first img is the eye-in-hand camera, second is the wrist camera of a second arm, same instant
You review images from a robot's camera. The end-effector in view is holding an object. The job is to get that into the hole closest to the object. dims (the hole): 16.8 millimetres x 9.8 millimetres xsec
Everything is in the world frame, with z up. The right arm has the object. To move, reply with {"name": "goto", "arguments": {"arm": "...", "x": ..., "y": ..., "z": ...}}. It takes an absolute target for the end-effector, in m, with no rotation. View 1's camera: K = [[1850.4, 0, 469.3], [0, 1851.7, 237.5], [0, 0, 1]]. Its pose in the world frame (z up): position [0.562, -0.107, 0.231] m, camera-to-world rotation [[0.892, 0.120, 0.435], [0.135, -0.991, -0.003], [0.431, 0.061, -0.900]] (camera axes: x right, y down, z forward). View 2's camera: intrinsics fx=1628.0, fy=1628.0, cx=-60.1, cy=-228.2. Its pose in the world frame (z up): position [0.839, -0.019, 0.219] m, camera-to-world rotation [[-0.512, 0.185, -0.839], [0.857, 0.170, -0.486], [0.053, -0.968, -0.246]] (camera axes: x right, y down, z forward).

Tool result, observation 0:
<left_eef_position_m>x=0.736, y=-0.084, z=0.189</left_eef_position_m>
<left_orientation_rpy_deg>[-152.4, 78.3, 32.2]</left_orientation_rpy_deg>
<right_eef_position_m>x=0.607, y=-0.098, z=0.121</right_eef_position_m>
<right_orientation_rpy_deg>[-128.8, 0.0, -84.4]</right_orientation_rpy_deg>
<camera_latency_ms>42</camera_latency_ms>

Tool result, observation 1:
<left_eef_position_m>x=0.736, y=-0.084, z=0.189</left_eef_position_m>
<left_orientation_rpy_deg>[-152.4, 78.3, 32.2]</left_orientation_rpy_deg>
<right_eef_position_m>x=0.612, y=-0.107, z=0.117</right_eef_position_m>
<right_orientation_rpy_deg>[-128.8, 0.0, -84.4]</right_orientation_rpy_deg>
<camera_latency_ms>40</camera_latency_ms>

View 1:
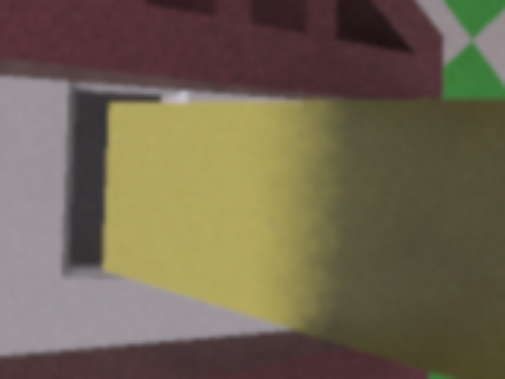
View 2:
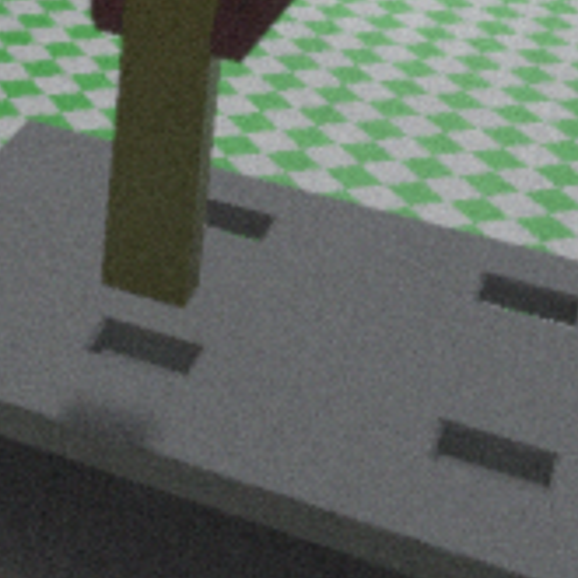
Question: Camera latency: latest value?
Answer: 40 ms
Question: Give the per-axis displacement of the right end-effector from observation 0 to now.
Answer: x=0.005, y=-0.009, z=-0.004
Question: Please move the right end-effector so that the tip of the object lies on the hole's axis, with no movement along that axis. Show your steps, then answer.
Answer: Now at x=0.612, y=-0.107, z=0.117
Move by x=0.001, y=0.000, z=0.000
x: 0.612 + 0.001 = 0.613
y: -0.107 + 0.000 = -0.107
z: 0.117 + 0.000 = 0.117
Answer: {"name": "goto", "arguments": {"arm": "right", "x": 0.613, "y": -0.107, "z": 0.117}}
